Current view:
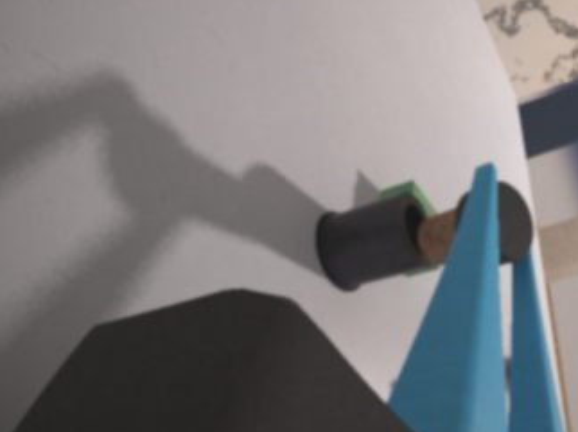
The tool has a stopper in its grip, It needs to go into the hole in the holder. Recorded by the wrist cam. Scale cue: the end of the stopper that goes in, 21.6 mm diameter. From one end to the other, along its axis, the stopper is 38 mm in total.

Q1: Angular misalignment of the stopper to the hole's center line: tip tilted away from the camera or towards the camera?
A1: Away

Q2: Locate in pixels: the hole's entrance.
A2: (417, 229)

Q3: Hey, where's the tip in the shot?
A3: (437, 241)

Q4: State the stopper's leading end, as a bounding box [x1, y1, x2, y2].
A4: [418, 216, 454, 265]

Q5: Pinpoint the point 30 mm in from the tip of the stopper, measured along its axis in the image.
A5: (492, 225)

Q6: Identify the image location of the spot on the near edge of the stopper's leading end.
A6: (419, 246)

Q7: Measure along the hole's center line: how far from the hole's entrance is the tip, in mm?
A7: 7.1 mm

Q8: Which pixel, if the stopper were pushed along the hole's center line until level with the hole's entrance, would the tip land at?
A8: (421, 245)

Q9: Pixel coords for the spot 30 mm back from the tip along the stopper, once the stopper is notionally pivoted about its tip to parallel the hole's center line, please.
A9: (506, 220)
